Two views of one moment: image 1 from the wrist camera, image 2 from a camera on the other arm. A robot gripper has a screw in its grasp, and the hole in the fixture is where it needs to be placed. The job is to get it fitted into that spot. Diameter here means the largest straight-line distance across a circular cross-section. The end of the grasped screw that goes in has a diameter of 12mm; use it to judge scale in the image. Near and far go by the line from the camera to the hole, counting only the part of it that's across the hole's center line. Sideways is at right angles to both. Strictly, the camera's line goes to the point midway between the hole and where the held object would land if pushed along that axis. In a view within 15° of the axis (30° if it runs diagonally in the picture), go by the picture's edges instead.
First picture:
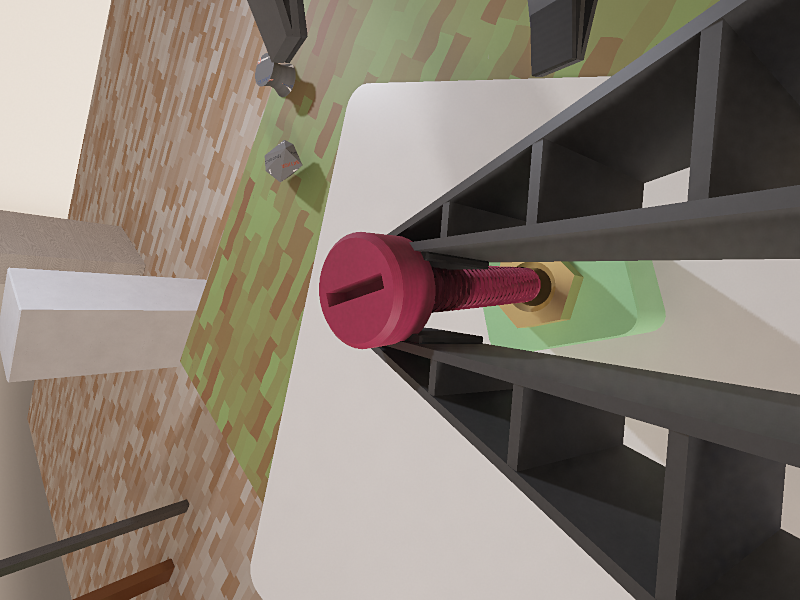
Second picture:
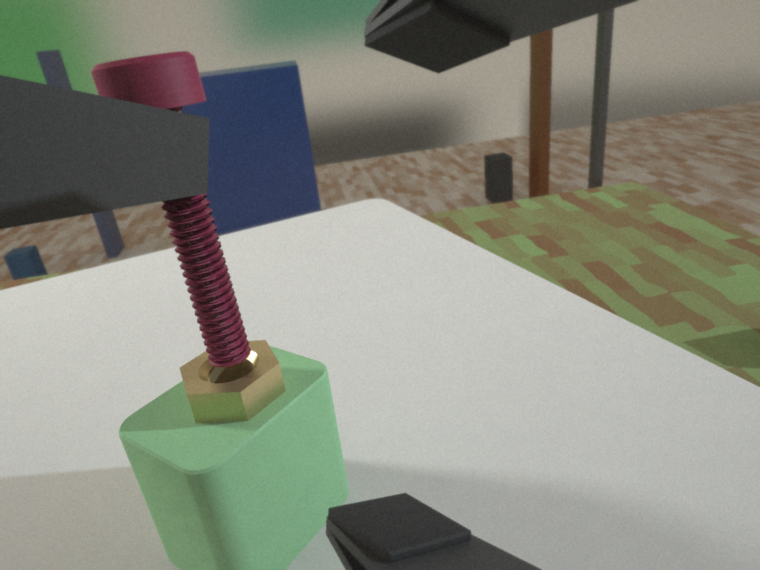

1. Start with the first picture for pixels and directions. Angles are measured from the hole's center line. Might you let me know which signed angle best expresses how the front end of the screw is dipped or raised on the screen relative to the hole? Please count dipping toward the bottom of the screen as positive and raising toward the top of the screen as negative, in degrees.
-4°

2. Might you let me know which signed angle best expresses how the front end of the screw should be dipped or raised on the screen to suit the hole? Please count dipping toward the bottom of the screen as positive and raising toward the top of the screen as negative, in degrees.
+4°
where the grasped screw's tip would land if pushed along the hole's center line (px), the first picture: (527,285)
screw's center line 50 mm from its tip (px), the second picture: (179,184)
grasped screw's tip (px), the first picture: (524,284)
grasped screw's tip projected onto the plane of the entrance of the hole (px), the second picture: (232,364)
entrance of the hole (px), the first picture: (530,286)
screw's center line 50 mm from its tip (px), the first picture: (439,287)

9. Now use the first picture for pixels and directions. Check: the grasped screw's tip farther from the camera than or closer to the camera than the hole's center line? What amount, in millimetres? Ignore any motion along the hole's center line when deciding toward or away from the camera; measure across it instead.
farther, 1.0 mm
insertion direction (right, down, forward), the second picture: [0.11, 0.89, 0.43]
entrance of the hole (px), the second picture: (228,365)
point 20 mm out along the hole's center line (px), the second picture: (212,303)
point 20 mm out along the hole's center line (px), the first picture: (503,283)
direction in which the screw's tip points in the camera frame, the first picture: [0.64, -0.04, 0.77]
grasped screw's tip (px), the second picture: (230,357)

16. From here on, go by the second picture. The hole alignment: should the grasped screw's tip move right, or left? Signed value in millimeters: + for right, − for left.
-1.1

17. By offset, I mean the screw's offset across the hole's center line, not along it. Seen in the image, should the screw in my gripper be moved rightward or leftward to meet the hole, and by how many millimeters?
Leftward, 1.1 mm
